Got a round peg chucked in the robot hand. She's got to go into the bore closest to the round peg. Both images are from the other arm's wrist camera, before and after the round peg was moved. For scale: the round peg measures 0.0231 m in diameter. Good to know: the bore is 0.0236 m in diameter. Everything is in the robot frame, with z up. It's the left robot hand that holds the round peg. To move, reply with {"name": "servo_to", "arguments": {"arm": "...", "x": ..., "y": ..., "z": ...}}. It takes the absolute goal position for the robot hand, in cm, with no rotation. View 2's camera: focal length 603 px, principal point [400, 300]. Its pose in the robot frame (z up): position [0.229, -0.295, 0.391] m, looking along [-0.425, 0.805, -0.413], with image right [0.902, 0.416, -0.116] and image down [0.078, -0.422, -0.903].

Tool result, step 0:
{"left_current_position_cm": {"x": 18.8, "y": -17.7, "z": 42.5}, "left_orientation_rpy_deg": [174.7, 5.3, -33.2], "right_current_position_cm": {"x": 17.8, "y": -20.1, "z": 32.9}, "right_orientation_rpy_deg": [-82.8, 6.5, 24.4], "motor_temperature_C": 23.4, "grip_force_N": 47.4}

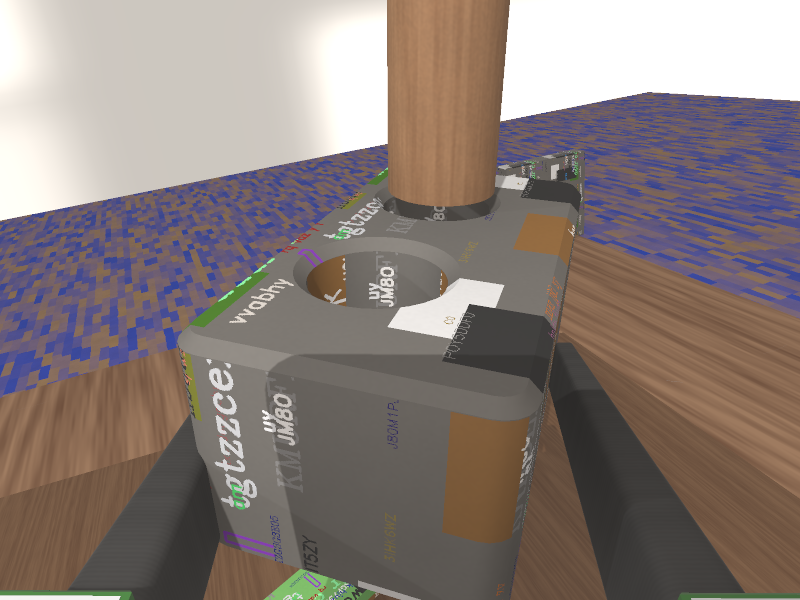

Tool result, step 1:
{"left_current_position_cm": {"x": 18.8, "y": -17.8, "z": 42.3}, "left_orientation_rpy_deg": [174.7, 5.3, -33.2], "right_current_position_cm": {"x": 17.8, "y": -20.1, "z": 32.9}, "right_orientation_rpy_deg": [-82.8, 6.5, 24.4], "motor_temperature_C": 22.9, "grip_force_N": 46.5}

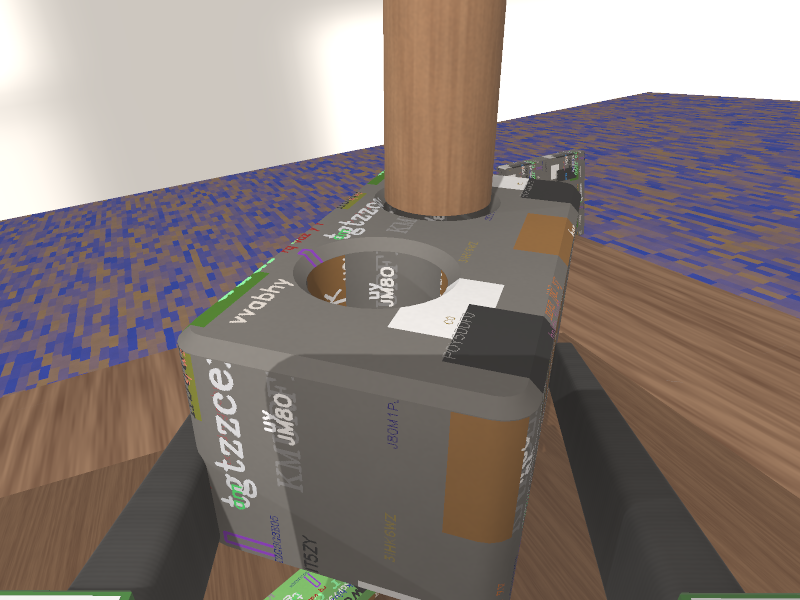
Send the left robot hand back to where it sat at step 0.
{"name": "servo_to", "arguments": {"arm": "left", "x": 18.8, "y": -17.7, "z": 42.5}}

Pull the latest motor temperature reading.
22.9 C

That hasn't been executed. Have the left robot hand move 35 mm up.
{"name": "servo_to", "arguments": {"arm": "left", "x": 18.8, "y": -17.8, "z": 45.8}}
